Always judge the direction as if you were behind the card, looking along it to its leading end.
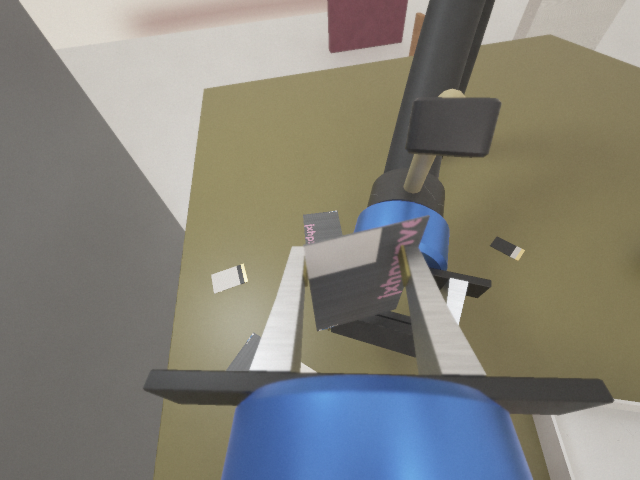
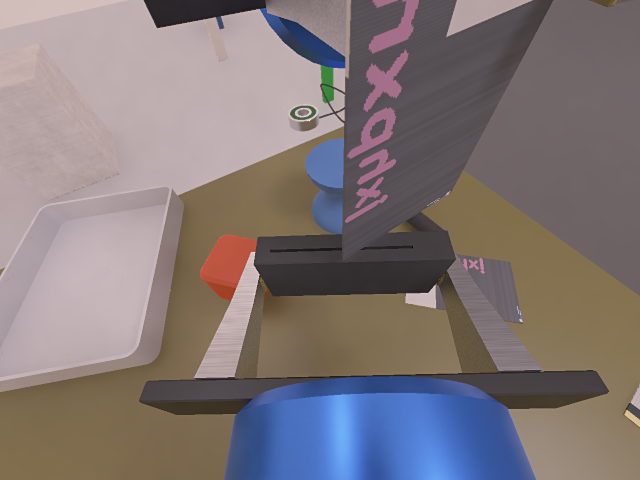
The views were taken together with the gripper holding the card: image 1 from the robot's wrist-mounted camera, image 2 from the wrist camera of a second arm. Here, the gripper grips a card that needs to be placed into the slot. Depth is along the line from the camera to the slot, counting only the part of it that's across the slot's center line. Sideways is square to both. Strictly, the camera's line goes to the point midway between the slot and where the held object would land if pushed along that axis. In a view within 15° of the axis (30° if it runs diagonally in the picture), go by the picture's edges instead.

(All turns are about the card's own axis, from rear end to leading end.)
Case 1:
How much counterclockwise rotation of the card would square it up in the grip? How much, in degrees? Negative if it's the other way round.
-17

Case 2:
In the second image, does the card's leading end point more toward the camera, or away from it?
away

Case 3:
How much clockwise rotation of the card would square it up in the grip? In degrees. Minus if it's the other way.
17

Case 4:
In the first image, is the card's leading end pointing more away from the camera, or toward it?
away
